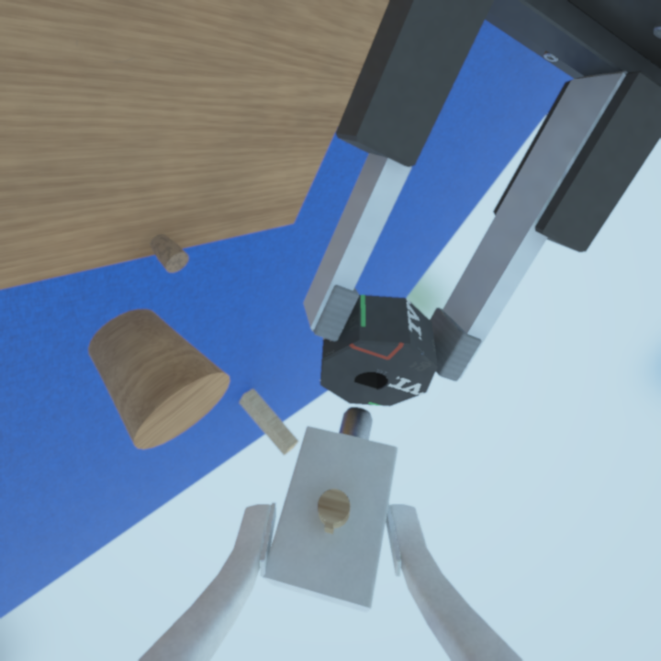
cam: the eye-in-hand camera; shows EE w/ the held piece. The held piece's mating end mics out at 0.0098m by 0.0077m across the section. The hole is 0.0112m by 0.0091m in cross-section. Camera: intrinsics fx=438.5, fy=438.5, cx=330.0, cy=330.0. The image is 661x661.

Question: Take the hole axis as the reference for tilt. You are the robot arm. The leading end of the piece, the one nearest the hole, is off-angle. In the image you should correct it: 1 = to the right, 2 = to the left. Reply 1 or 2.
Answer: 2
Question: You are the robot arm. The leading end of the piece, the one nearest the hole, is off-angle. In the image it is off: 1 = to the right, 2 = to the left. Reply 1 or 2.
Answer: 1
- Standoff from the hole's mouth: 10 mm
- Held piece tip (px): (359, 412)
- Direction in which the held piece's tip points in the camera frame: [0.24, -0.80, 0.55]
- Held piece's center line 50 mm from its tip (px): (319, 583)
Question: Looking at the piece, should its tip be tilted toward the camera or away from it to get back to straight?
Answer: away
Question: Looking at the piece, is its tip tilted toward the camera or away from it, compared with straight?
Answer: toward
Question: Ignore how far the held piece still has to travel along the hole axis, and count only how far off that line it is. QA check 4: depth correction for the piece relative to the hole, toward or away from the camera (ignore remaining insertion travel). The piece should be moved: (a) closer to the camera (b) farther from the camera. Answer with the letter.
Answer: a
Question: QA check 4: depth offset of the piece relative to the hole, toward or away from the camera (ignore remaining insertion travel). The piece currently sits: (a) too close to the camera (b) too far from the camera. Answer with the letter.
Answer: b
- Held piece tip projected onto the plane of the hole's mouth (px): (359, 386)
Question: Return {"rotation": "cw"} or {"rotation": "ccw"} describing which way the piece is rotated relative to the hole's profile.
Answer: {"rotation": "ccw"}
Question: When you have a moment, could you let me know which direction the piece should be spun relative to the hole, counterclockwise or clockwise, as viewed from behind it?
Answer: Clockwise
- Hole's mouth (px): (371, 381)
